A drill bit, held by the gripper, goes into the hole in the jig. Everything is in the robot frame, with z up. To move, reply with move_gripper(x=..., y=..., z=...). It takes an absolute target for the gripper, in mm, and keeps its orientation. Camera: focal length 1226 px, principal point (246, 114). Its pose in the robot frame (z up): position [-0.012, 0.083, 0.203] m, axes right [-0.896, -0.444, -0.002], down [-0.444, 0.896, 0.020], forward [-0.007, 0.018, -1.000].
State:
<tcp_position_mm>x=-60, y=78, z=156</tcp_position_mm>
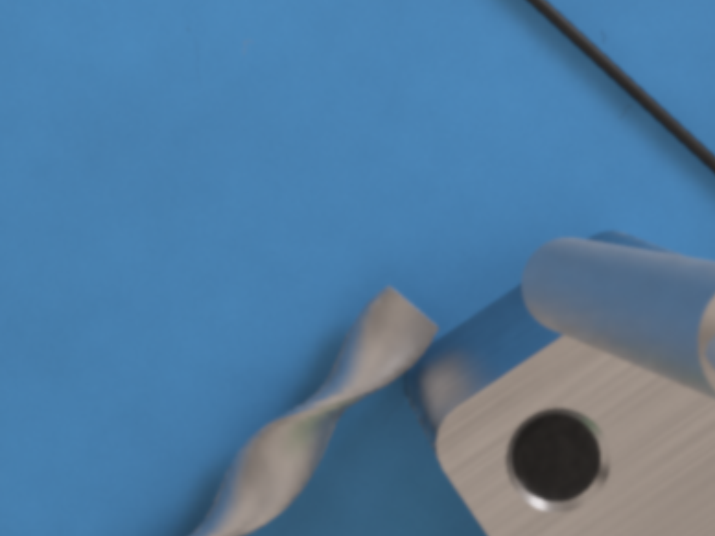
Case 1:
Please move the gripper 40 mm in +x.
move_gripper(x=-20, y=78, z=156)
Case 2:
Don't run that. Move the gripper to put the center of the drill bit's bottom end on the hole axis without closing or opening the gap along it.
move_gripper(x=-74, y=100, z=156)
